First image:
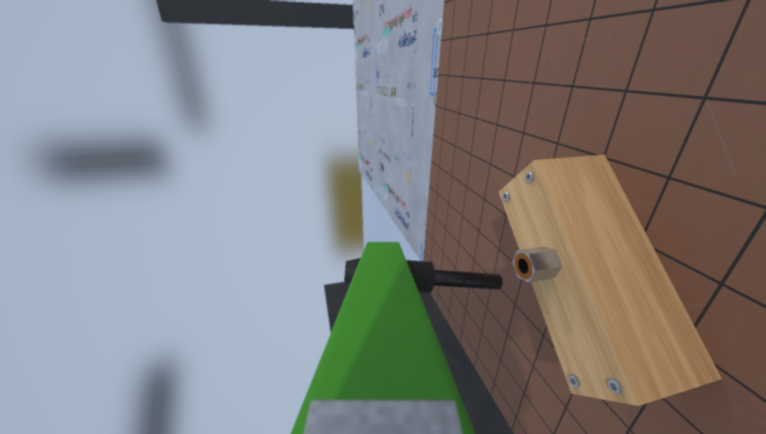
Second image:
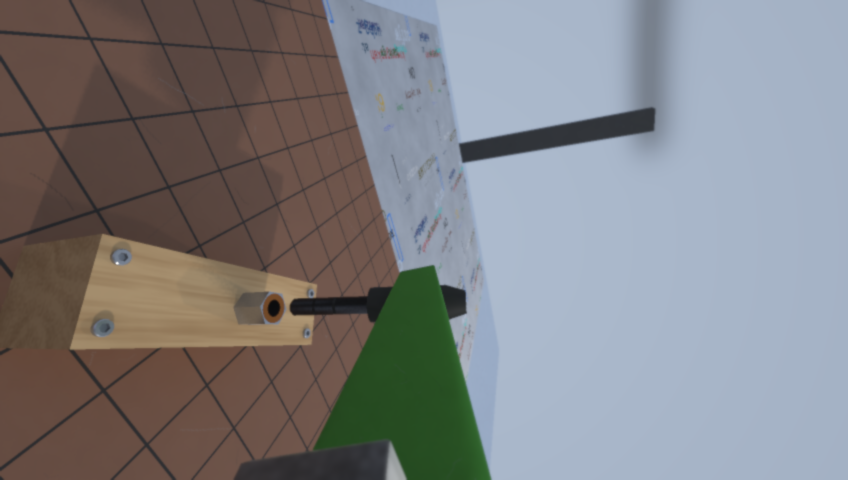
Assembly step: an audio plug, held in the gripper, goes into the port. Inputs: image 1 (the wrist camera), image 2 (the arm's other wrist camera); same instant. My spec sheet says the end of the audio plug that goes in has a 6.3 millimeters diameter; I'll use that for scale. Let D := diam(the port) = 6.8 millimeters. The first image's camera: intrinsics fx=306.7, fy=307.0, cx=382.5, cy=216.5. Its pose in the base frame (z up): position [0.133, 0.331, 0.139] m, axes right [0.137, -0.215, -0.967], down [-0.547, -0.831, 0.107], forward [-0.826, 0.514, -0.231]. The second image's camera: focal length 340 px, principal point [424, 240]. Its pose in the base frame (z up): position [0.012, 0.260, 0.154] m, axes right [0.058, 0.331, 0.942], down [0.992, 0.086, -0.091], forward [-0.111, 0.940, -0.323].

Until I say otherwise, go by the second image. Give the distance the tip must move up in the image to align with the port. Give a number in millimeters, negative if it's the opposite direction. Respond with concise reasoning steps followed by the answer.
Tip at [292, 307], port at [273, 308]
Gap along the axis ≈ 13.1 mm
Pushed straight in, it lands at [264, 308]
Its miss has a component of 0.5 px up in the image
Scale that way ≈ 2.62 px/mm
Offset = 0.5 / 2.62 = 0.2 mm
So: -0.2

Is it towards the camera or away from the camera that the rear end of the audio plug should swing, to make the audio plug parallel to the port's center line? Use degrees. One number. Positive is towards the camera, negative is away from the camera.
13

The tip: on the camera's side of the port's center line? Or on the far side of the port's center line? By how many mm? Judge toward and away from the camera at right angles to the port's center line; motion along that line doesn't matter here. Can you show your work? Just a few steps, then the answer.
The second image: tip at [292, 307], port at [273, 308]
The first image: tip at [500, 282], port at [523, 266]
Let g be the gap along the axis, d the offset away from the second image's camera, and s the offset downward in the second image
s ≈ -0.2 mm
In the second image it looks 6.2 mm out along the axis: 0.73 g + 0.68 d = 6.2
In the first image it looks 4.8 mm across the axis (down is positive): -0.97 d - 0.24 s = 4.8
Solving: g = 13.1 mm, d = -4.9 mm
So: 4.9 mm to the camera's side

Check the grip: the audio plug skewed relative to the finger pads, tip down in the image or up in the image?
up
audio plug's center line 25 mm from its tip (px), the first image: [442, 278]
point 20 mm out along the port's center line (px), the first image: [481, 273]
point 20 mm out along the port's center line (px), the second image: [316, 306]
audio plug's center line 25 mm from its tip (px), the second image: [358, 305]
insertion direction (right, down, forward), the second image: [-0.94, 0.09, 0.32]
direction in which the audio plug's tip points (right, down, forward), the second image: [-0.99, 0.05, 0.11]
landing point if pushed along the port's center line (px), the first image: [527, 277]

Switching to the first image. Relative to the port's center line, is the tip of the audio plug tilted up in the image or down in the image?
down

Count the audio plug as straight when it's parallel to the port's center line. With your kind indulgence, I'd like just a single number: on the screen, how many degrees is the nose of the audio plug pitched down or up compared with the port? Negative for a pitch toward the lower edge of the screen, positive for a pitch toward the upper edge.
-13°
